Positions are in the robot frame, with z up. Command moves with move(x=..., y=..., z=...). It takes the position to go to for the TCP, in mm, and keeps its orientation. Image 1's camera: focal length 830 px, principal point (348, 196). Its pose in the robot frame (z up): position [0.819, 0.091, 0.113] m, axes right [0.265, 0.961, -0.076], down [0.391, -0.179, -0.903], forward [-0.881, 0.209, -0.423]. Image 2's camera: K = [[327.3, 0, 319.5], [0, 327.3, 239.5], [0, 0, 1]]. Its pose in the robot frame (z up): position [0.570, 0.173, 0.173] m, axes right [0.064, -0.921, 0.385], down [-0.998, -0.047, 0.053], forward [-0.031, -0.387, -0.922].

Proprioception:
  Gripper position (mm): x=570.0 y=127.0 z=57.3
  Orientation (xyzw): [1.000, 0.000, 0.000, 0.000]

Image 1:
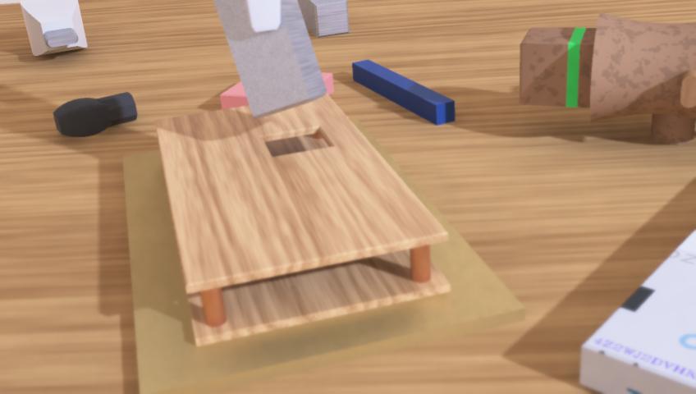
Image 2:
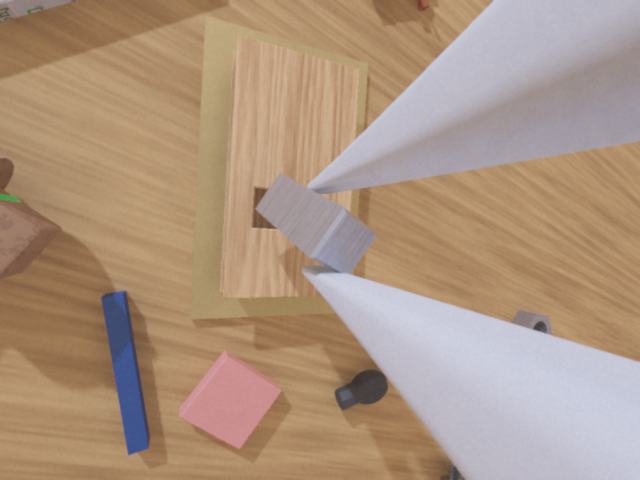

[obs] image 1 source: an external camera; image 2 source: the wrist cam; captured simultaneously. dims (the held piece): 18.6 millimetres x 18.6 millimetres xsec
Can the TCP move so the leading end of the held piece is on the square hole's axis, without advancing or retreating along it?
move(x=566.7, y=127.6, z=57.3)
